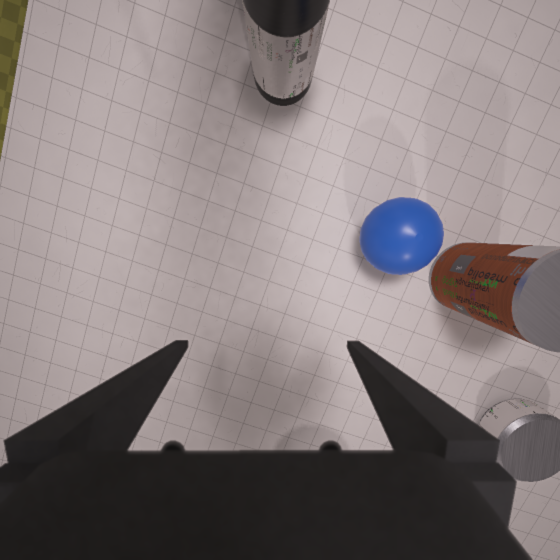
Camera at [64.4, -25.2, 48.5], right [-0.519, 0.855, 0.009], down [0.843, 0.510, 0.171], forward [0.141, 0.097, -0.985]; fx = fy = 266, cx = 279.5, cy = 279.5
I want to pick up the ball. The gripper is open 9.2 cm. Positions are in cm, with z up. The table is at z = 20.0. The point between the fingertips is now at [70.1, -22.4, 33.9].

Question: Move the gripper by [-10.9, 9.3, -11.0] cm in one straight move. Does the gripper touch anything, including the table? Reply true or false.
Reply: true

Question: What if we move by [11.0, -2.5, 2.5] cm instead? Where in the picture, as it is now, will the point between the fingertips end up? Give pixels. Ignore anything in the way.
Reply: [121, 505]

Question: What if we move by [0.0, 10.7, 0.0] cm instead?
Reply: [416, 427]

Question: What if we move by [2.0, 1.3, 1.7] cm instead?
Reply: [268, 399]

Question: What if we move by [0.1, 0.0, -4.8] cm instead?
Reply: [268, 318]
